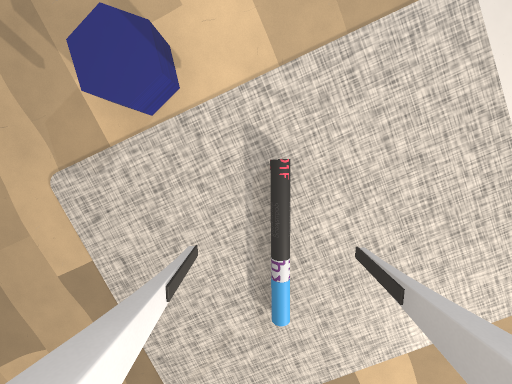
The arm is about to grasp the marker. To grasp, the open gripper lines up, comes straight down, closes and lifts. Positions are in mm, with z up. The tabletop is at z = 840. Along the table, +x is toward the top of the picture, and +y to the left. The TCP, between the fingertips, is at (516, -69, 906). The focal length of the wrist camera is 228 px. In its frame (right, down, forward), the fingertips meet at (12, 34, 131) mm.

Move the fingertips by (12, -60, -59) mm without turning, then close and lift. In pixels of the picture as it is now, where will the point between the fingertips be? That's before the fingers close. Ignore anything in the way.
(344, 208)

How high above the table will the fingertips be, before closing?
7 mm

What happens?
A finger hits the marker on the way in.
